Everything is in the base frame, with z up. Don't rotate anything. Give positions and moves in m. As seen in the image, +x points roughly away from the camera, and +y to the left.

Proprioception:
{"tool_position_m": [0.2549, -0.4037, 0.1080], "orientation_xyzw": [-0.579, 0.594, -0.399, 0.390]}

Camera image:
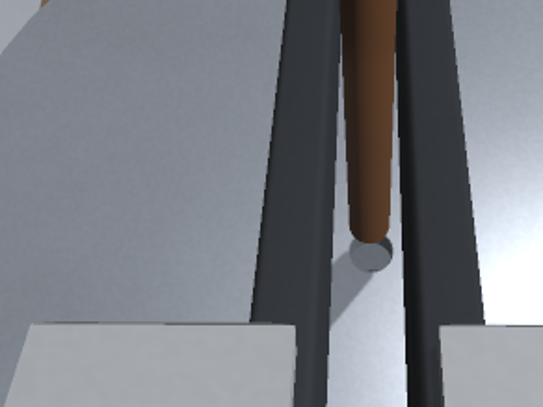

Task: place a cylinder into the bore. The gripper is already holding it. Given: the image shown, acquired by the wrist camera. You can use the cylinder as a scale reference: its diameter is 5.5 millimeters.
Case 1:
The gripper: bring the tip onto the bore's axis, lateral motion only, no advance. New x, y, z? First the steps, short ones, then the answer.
Now at [0.2549, -0.4037, 0.1080]
Move by [0.0000, -0.0002, 0.0000]
x: 0.2549 + 0.0000 = 0.2549
y: -0.4037 - 0.0002 = -0.4039
z: 0.1080 + 0.0000 = 0.1080
Answer: [0.2549, -0.4039, 0.1080]
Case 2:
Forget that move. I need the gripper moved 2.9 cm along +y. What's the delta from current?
[0.0000, 0.0290, 0.0000]
